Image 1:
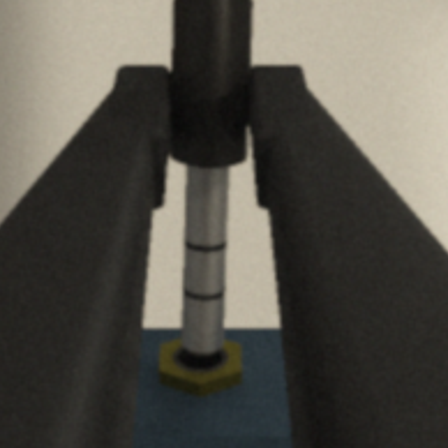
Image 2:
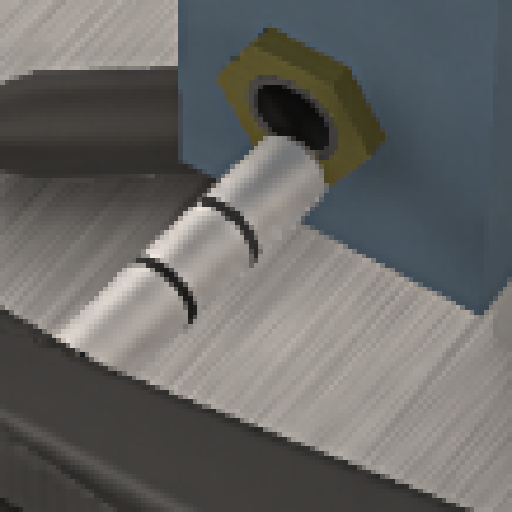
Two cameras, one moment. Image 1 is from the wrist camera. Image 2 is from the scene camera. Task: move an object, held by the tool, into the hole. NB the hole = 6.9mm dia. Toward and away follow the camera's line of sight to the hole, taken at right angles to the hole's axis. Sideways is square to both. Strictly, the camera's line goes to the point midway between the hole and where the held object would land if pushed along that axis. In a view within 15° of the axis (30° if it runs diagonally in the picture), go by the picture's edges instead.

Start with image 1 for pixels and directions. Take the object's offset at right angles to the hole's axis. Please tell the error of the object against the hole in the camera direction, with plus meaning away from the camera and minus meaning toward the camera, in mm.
-3 mm

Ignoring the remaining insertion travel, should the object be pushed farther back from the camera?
Yes.

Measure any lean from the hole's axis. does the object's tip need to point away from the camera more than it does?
yes

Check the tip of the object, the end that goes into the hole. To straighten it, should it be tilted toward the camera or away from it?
Away from it

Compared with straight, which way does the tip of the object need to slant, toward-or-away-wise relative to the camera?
Away from the camera

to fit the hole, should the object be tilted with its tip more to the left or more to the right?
right

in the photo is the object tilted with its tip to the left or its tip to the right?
left
